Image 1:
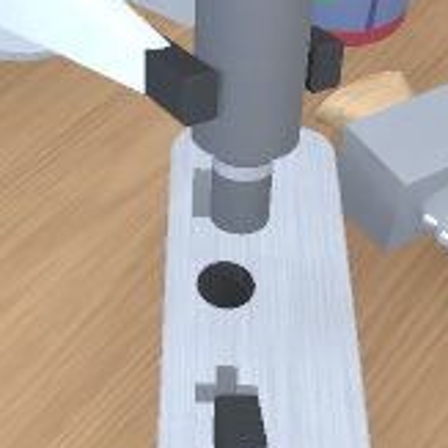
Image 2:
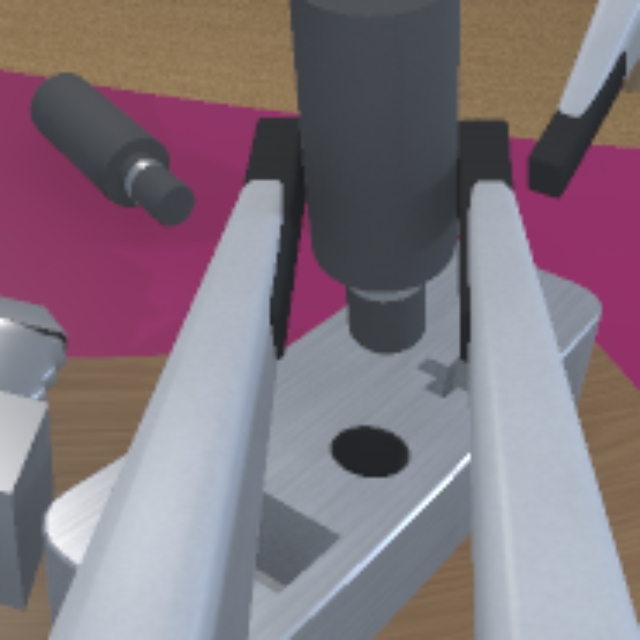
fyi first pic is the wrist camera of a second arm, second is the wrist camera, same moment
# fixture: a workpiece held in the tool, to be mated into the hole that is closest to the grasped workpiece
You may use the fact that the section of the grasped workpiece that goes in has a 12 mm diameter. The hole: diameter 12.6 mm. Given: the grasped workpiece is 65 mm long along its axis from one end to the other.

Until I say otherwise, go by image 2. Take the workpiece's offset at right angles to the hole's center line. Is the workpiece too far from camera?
Yes
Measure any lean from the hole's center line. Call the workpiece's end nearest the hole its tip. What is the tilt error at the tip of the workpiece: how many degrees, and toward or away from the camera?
14.8° away from the camera
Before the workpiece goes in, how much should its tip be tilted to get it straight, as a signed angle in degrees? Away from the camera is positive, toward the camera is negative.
-14.8°
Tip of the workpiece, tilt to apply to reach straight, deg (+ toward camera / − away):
14.8°
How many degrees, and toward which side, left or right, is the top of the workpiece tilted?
7.3 degrees, left
